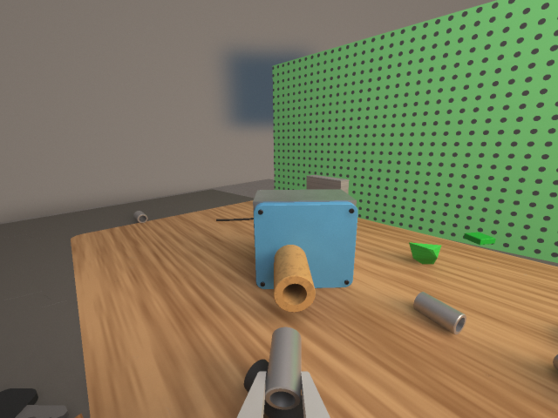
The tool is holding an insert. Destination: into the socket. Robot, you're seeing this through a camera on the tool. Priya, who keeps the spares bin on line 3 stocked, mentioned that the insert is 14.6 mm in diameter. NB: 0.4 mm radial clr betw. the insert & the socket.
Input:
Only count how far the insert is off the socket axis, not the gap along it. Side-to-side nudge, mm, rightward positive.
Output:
6.6 mm
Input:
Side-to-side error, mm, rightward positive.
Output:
-6.6 mm
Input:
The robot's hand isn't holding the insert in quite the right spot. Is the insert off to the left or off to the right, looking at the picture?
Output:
It's off to the left.
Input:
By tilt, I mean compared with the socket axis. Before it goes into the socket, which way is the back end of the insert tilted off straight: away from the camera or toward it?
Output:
The back end is tilted 8° away from the camera.
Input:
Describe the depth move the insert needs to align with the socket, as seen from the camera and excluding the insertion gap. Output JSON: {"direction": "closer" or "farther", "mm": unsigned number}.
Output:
{"direction": "closer", "mm": 1.5}
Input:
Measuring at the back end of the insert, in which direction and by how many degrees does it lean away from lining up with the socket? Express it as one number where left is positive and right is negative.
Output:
+6°
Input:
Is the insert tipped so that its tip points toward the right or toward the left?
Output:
Its tip points toward the right.
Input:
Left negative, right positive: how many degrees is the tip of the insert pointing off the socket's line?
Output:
6°
